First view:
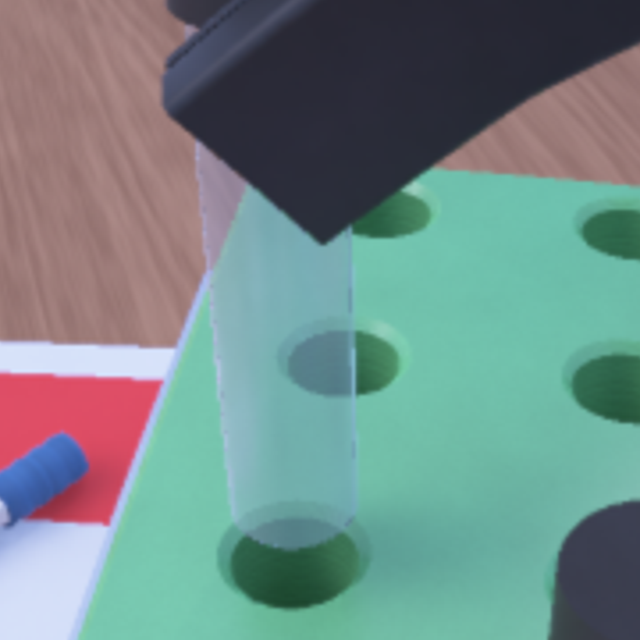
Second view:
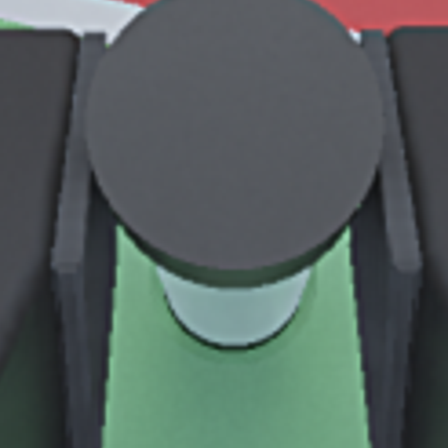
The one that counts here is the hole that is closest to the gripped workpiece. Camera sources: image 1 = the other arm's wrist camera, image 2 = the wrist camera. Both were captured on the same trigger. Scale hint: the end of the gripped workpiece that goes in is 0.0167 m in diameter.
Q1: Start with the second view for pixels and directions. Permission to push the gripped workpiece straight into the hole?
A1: Yes. It's lined up and straight, so push it straight in.
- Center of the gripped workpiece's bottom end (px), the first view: (294, 508)
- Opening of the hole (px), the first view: (293, 553)
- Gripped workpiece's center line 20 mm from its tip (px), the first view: (287, 390)
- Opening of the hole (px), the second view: (233, 278)
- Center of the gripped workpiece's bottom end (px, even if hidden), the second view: (233, 274)
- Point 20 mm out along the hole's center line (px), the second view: (233, 257)
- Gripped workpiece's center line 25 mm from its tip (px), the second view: (233, 244)
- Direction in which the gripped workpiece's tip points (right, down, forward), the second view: [0.02, 0.28, 0.96]
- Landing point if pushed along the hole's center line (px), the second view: (233, 282)
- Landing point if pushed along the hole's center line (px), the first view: (297, 552)
